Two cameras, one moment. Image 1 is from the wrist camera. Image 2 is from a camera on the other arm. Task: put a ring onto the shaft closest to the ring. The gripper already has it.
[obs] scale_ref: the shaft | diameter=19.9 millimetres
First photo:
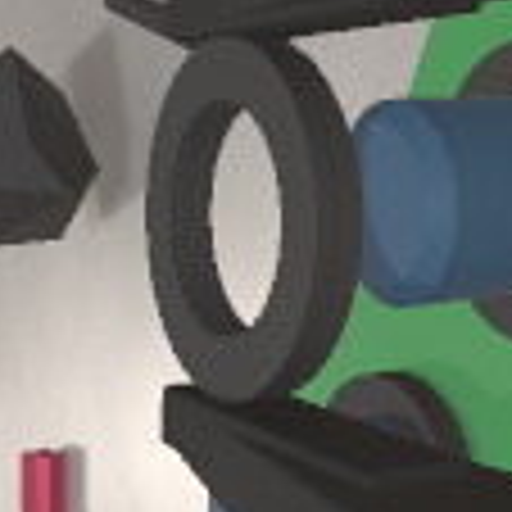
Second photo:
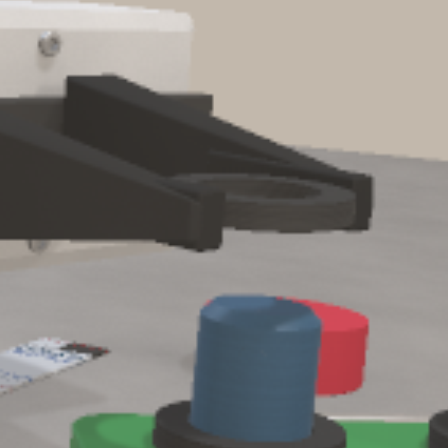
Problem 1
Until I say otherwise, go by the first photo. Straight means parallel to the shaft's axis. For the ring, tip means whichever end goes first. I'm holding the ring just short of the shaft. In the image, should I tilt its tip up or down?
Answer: Up

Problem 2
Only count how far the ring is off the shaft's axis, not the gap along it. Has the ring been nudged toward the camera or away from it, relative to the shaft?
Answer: Toward it

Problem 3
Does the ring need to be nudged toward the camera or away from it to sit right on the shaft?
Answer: Away from it

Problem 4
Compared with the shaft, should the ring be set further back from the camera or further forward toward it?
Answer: Further back
